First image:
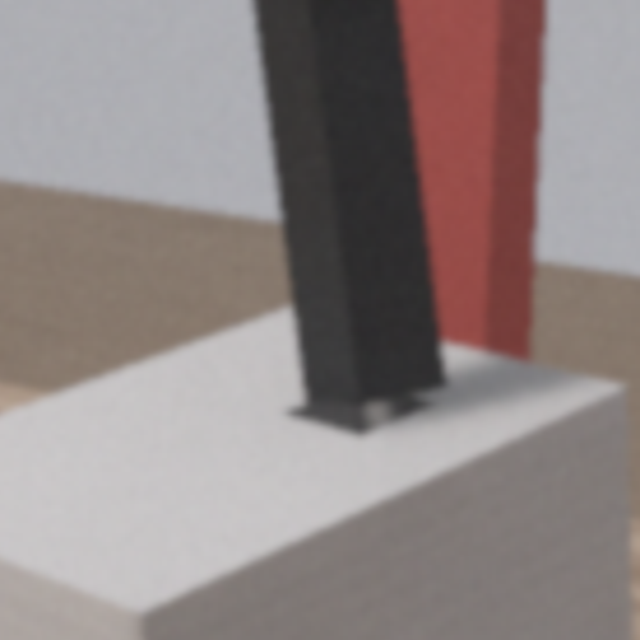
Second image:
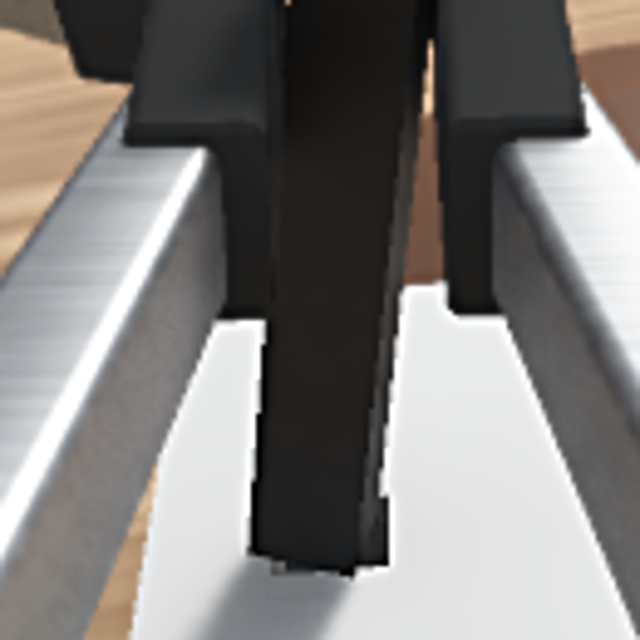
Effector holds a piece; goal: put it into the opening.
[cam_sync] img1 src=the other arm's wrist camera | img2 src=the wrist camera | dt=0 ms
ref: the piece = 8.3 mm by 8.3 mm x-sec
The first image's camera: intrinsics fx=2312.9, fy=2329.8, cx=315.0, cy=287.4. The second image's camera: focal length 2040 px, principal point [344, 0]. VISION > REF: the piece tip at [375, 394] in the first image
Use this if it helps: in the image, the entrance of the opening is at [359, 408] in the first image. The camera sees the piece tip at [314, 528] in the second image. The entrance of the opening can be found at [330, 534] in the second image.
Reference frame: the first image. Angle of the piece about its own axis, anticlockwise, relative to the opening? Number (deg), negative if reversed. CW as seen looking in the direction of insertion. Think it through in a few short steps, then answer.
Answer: Across its tip, its midline runs from [331, 403] to [418, 384]
Matched to the opening, that would run from [339, 404] to [410, 384]
So it's rolled about 13° clockwise
Answer: -13
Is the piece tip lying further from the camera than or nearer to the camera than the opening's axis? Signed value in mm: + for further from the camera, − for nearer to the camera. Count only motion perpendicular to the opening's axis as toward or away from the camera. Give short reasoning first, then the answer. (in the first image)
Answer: The first image: tip at [375, 394], opening at [359, 408]
The second image: tip at [314, 528], opening at [330, 534]
Let g be the gap along the axis, d the offset away from the first image's camera, and s the offset to the right in the first image
s ≈ 1.3 mm
In the first image it looks 1.0 mm out along the axis: 0.94 g + 0.34 d = 1.0
In the second image it looks 0.6 mm out along the axis: 0.8 g - 0.47 d - 0.37 s = 0.6
Solving: g = 1.2 mm, d = -0.3 mm
Answer: -0.3
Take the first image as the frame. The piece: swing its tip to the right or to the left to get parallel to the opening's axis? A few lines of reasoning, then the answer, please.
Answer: Tip at [375, 394]
30 mm back along its center line: [326, 14]
If it were straight, that would be at [353, 18]
The difference has a component of 26.0 px to the left
At about 13.01 px/mm, that's 26.0 / 13.01 = 2.0 mm
Its back end leans asin(2.0 / 30) = 4° that way, so its tip points to the right
Answer: left
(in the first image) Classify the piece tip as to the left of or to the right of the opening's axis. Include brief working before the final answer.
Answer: Tip at [375, 394], opening at [359, 408]
Gap along the axis ≈ 1.2 mm
Pushed straight in, it lands at [376, 408]
Its miss has a component of 16.8 px to the right
Scale that way ≈ 12.57 px/mm
Offset = 16.8 / 12.57 = 1.3 mm
Answer: right
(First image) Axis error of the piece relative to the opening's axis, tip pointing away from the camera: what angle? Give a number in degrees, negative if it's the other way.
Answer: -12
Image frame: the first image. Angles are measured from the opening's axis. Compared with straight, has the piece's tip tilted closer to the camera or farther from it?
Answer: Closer to the camera.
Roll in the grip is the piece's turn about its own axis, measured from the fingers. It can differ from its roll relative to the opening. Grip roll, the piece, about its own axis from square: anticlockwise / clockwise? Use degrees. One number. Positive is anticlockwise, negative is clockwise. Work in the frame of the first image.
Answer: -13
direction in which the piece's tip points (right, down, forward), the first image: [0.13, 0.99, 0.09]
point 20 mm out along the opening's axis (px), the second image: [299, 308]
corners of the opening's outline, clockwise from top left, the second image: [275, 503], [388, 494], [388, 566], [270, 576]
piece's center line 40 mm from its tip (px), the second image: [356, 74]
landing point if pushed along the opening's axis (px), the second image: [316, 541]
